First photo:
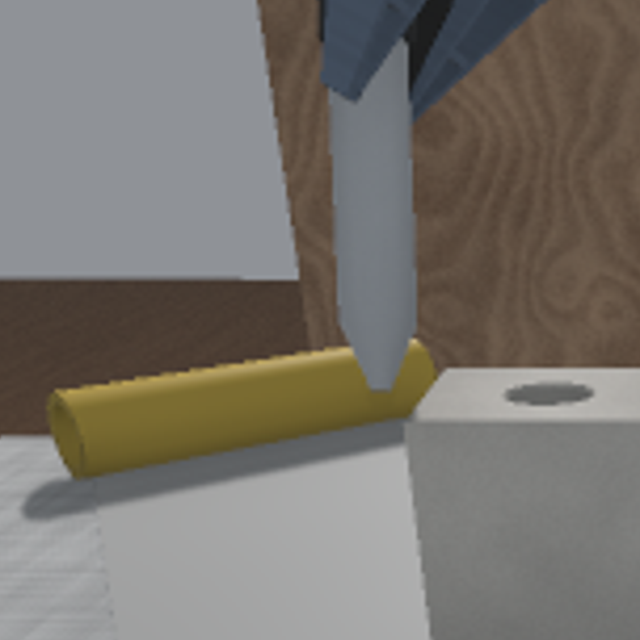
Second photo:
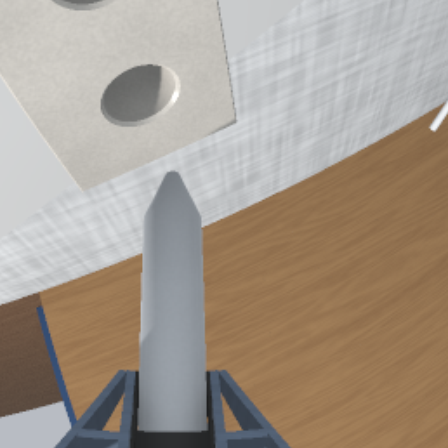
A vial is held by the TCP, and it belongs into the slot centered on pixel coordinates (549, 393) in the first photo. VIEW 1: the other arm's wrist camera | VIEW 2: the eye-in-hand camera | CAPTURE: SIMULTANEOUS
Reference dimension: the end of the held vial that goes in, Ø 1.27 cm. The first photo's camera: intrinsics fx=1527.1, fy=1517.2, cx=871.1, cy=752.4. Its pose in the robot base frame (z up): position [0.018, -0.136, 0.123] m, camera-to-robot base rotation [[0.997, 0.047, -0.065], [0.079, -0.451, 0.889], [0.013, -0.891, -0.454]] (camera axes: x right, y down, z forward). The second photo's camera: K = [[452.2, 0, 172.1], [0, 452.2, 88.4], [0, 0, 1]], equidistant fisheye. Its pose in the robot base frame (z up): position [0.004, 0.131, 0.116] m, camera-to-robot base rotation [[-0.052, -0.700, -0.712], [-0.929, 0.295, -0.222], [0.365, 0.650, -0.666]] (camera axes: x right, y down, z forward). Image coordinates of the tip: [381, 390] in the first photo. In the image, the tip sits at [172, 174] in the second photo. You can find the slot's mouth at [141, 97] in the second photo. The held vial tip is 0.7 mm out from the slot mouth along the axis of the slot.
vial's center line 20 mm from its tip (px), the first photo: [376, 269]
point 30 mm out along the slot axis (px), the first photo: [533, 209]
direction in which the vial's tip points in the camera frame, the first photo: [0.01, 1.00, 0.09]
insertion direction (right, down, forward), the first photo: [-0.01, 0.89, 0.45]
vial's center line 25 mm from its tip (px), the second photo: [172, 277]
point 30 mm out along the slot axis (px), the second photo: [207, 232]
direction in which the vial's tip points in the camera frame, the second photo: [0.00, -0.75, 0.66]
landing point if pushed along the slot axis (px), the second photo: [171, 172]
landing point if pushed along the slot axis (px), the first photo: [381, 394]
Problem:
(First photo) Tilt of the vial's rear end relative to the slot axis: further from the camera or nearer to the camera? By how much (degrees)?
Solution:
21 deg further
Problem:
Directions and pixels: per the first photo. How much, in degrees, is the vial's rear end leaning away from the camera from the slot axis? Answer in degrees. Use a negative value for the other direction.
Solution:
21
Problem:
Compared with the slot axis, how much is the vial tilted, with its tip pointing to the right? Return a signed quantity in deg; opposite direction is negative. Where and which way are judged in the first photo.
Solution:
-4
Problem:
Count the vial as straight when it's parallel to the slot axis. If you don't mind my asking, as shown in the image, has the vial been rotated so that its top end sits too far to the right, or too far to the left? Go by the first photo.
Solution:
Its top end sits 4° too far to the right.
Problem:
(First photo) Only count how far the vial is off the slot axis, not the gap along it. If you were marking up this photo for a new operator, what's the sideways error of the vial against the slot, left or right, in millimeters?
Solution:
Left, 27.5 mm
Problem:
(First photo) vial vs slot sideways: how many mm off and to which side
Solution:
27.5 mm, left
